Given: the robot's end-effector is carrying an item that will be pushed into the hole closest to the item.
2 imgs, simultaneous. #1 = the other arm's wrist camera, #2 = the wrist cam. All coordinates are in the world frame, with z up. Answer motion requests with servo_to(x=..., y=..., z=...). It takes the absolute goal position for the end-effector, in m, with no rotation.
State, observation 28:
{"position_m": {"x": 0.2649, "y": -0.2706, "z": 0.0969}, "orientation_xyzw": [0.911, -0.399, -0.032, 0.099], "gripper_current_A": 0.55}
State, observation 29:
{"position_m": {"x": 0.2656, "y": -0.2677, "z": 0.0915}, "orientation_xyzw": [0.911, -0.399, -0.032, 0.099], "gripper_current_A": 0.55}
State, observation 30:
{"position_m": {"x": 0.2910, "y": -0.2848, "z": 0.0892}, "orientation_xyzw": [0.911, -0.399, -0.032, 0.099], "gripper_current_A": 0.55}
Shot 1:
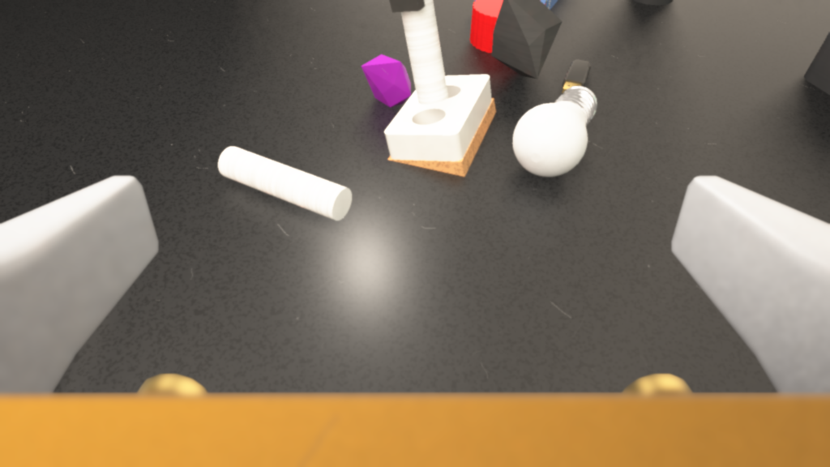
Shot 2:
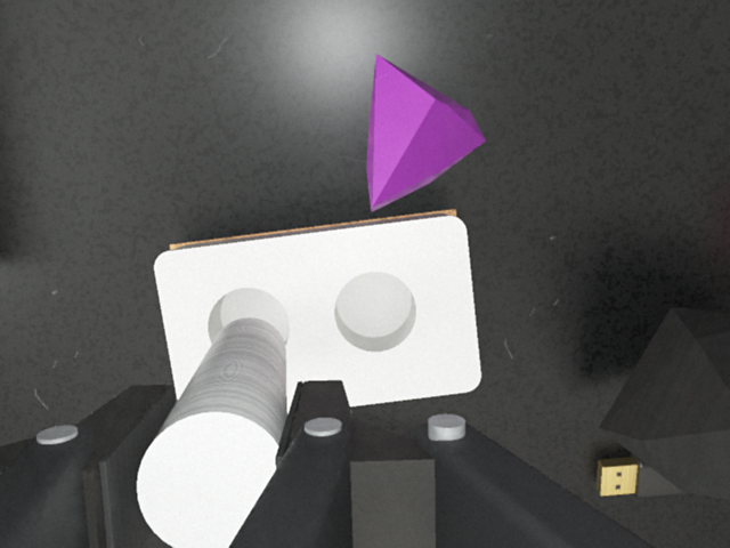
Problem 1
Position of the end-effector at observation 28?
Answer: {"x": 0.2649, "y": -0.2706, "z": 0.0969}
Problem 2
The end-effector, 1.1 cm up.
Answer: servo_to(x=0.2910, y=-0.2848, z=0.1002)
